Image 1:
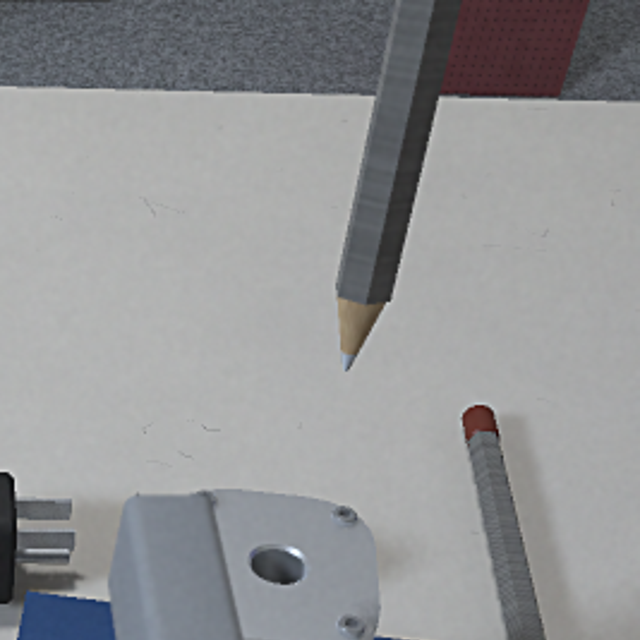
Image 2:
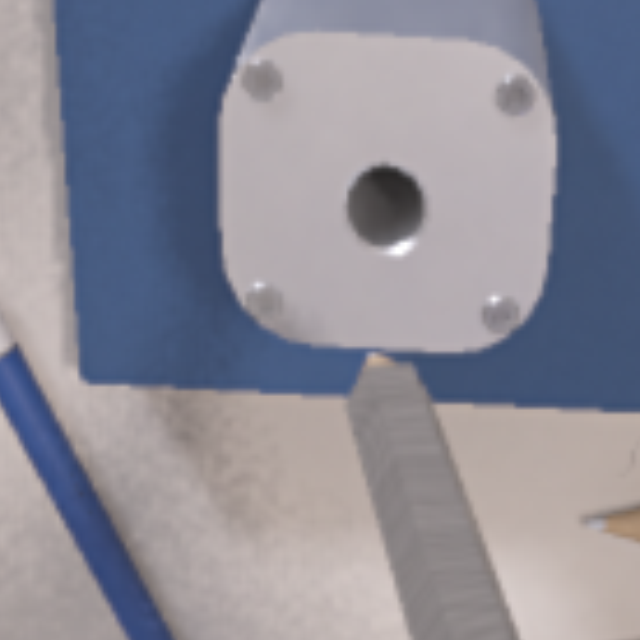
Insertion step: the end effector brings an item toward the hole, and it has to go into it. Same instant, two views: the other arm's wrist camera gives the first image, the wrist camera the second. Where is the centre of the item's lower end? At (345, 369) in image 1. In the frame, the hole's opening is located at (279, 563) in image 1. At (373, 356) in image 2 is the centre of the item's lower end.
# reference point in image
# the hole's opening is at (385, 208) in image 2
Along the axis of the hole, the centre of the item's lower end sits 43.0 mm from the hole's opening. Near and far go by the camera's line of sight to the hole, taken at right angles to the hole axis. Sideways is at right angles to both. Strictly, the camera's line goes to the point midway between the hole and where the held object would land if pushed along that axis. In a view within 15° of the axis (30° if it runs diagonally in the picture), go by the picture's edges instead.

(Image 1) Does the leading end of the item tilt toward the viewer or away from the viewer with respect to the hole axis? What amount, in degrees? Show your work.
Leading end at (345, 369)
50 mm back along its center line: (416, 52)
If it were straight, that would be at (419, 69)
The difference has a component of 20.9 px away from the viewer
At about 2.74 px/mm, that's 20.9 / 2.74 = 7.6 mm
Its tail end leans asin(7.6 / 50) = 9° that way, so its leading end points toward the viewer
Answer: toward, 9°
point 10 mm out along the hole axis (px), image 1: (288, 522)
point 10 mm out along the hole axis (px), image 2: (382, 233)
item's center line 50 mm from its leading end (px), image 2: (439, 560)
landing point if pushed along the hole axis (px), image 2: (385, 236)
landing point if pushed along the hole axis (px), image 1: (297, 565)
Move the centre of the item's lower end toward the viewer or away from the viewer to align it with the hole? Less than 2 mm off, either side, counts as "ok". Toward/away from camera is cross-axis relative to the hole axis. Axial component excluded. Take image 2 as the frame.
toward
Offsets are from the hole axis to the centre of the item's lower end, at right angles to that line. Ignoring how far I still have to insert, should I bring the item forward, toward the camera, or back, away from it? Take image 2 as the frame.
I should bring it forward.
